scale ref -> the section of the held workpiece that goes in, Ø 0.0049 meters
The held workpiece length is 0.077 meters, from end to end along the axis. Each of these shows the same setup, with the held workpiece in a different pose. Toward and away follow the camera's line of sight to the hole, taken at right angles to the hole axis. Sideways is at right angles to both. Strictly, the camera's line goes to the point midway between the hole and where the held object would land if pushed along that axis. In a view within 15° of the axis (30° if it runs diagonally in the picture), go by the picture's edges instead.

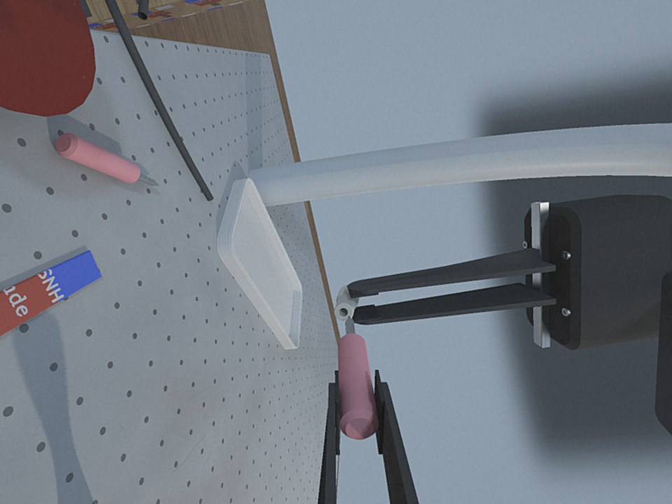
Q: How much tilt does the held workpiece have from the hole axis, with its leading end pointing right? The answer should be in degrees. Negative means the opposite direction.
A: -10

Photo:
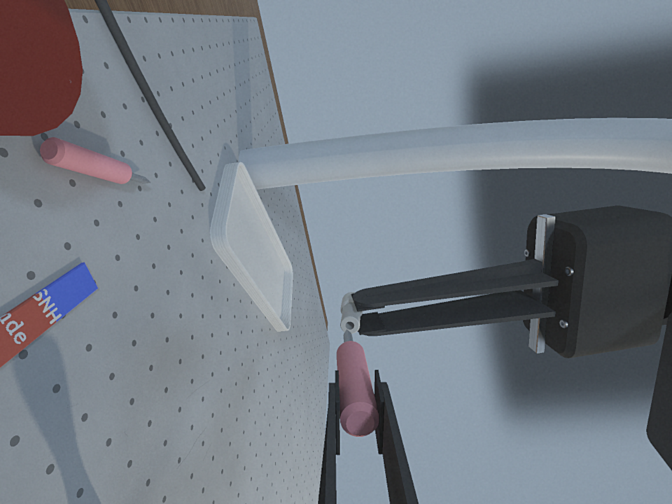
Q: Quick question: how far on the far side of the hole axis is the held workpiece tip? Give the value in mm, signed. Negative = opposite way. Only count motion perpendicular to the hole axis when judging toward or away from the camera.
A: +0.4
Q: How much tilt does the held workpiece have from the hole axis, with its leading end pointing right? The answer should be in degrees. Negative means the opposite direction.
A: -6

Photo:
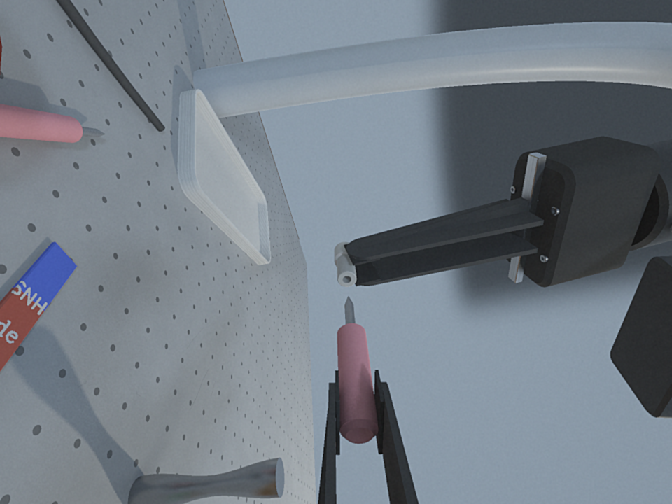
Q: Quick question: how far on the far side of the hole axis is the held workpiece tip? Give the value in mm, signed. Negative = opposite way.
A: -1.1
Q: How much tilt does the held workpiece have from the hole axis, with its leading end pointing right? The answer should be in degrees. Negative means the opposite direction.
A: 0

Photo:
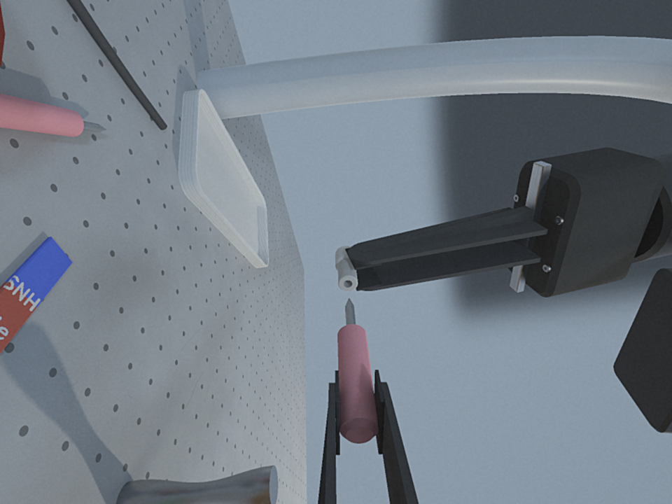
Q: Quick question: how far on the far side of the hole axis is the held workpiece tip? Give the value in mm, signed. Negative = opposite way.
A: +0.1
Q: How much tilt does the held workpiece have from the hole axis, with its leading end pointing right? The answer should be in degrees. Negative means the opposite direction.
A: 0

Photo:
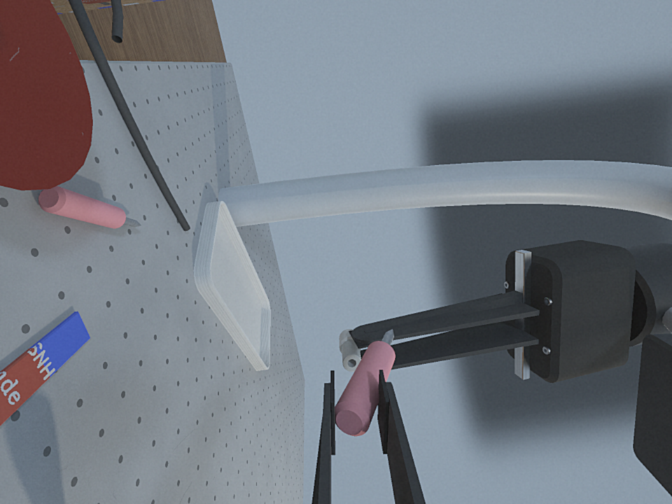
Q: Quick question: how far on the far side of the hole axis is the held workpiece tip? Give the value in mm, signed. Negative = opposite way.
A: -18.5
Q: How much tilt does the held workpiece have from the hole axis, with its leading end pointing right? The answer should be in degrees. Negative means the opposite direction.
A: +20

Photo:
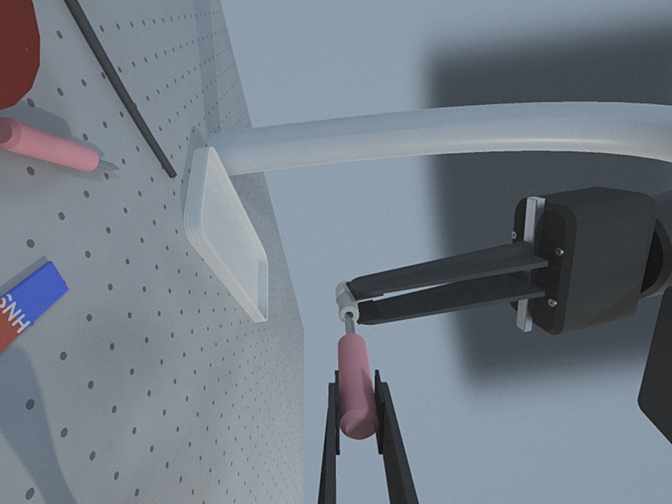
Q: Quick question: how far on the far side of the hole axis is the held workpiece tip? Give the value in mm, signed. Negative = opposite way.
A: 0.0
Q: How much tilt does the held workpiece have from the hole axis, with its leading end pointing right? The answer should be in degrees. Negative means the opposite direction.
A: 0

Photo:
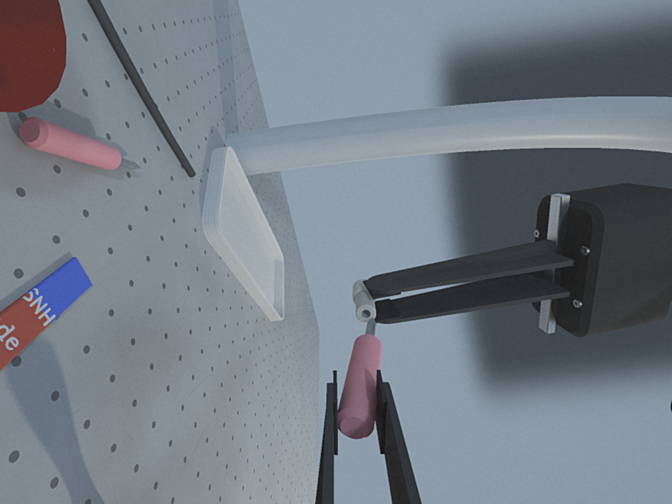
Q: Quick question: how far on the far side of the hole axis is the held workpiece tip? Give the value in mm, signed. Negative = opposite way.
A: +2.7
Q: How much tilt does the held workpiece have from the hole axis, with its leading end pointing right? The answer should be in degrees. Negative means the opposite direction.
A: +9

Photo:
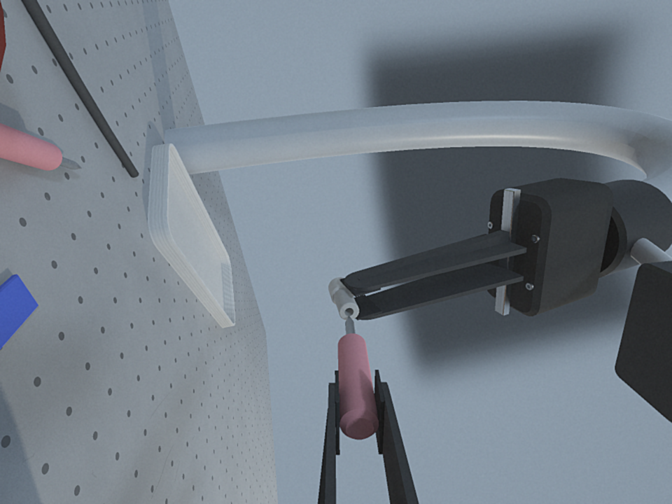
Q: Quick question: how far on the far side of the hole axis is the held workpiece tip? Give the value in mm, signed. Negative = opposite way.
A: +2.4
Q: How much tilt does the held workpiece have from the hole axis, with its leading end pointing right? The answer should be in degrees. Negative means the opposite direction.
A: +8
